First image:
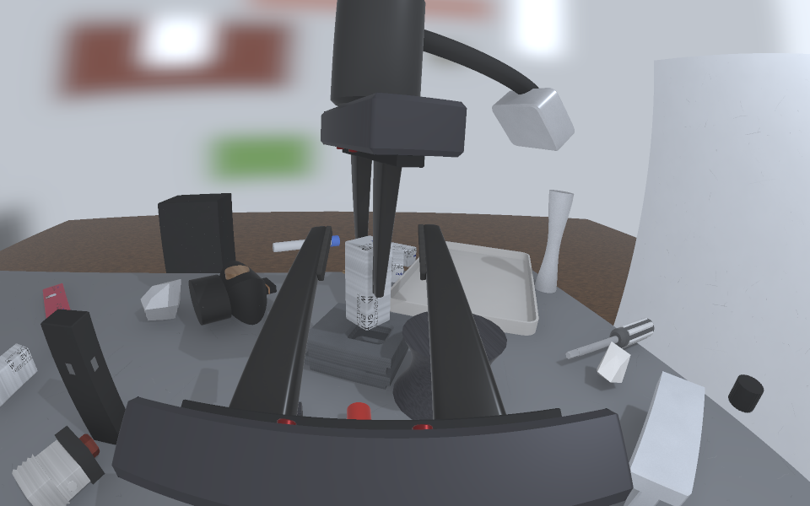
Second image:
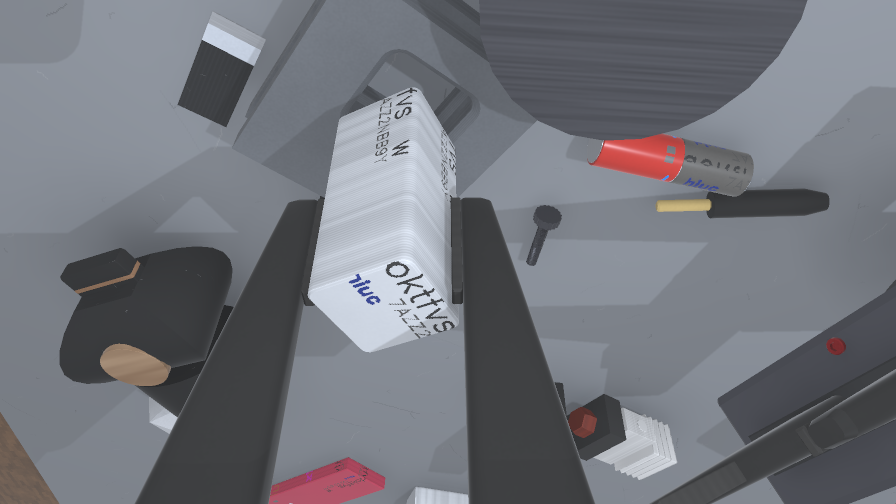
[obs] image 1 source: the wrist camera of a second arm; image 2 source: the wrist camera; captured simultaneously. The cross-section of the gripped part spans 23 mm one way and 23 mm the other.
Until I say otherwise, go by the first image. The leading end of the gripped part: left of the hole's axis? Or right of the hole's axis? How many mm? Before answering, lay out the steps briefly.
Tip at (367, 319), hole at (369, 330)
Gap along the axis ≈ 8.5 mm
Pushed straight in, it lands at (367, 329)
Its miss has a component of 2.2 px left
Scale that way ≈ 1.41 px/mm
Offset = 2.2 / 1.41 = 1.6 mm
Final answer: 1.6 mm left

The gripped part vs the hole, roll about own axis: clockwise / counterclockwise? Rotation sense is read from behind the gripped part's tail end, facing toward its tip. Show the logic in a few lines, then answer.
Across its tip, its midline runs from (355, 324) to (379, 313)
Matched to the hole, that would run from (362, 326) to (373, 311)
So it's rolled about 27° clockwise
Final answer: Clockwise

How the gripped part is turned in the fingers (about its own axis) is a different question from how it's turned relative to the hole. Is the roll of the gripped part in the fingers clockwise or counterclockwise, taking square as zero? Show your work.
Across its tip, its midline runs from (355, 324) to (379, 313)
Square in the fingers, that would run from (352, 321) to (382, 316)
So it's rolled about 25° counterclockwise
Final answer: Counterclockwise

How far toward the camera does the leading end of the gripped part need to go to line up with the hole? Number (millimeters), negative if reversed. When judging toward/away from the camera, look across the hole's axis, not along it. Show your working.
The first image: tip at (367, 319), hole at (369, 330)
The second image: tip at (398, 135), hole at (409, 113)
Let g be the gap along the axis, d the offset away from the first image's camera, and s the offset to the right in the first image
s ≈ -1.5 mm
In the first image it looks 8.4 mm out along the axis: 0.86 g + 0.51 d = 8.4
In the second image it looks -2.3 mm across the axis (right is positive): -0.99 d + 0.16 s = -2.3
Solving: g = 8.5 mm, d = 2.1 mm
Final answer: 2.1

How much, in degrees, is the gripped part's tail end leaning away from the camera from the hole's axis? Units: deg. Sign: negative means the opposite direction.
-2

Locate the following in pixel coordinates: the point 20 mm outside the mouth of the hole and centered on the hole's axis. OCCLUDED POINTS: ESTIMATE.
(370, 305)

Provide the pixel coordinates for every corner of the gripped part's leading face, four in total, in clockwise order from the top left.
(345, 318), (368, 308), (390, 319), (366, 330)

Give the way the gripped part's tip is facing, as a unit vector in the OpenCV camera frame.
[-0.05, 0.94, 0.33]

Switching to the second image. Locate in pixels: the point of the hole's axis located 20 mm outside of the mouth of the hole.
(404, 161)

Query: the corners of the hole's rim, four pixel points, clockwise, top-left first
(396, 51), (478, 106), (421, 167), (342, 121)

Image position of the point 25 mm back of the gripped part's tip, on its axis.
(393, 202)

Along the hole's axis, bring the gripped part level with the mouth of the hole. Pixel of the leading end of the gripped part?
(400, 116)

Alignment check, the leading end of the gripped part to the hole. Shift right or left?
Right
